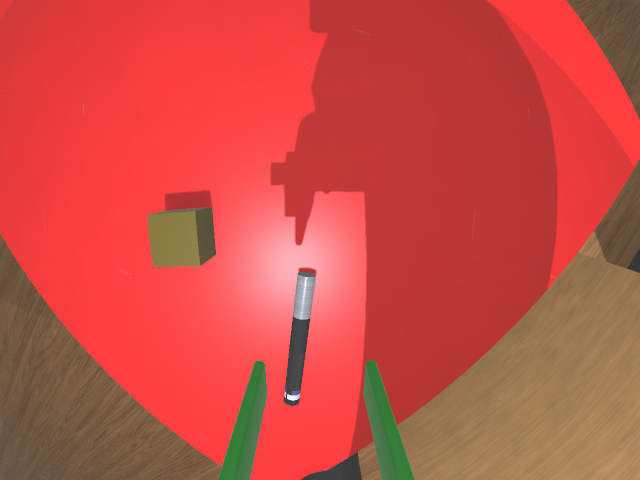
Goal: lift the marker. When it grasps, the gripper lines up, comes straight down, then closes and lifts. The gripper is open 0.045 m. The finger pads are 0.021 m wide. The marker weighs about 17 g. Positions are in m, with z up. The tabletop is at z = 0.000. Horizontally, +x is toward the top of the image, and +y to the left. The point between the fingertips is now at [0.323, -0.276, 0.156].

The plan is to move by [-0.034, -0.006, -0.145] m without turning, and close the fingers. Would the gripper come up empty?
Yes.

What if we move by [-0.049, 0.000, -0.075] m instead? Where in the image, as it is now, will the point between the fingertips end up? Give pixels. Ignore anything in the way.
[315, 377]

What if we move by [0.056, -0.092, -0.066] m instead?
[457, 236]
